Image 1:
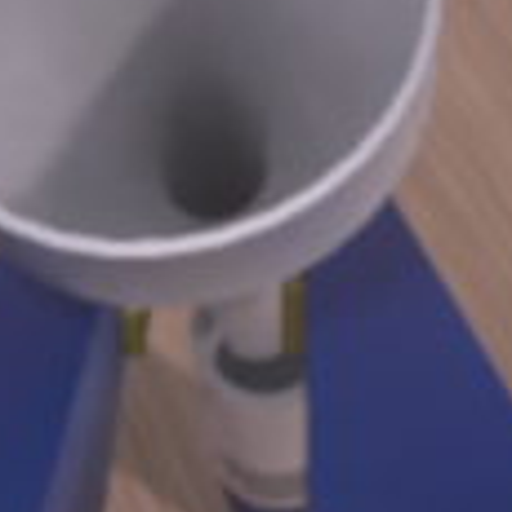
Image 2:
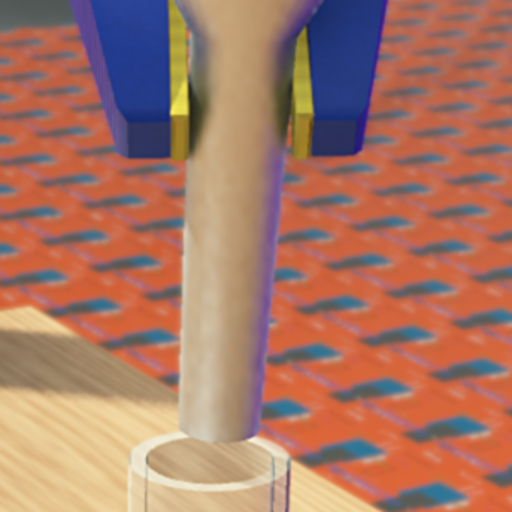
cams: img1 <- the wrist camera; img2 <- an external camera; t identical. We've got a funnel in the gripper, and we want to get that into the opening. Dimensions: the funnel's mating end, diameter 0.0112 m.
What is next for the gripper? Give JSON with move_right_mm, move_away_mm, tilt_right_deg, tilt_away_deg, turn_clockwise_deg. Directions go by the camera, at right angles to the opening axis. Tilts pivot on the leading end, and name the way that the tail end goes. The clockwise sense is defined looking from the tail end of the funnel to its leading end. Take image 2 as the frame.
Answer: {"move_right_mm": -0.9, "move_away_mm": 0.2, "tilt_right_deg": -2, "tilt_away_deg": 0, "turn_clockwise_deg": 0}
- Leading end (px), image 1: (257, 318)
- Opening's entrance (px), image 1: (266, 329)
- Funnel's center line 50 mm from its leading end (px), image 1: (206, 138)
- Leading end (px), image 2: (219, 427)
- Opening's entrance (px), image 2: (210, 459)
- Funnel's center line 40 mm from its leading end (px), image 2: (241, 71)
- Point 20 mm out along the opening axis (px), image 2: (213, 286)
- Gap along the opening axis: 3.9 mm
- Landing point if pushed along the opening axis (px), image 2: (218, 460)
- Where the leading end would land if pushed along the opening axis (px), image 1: (258, 328)
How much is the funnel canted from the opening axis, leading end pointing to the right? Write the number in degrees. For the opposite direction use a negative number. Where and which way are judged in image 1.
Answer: 2
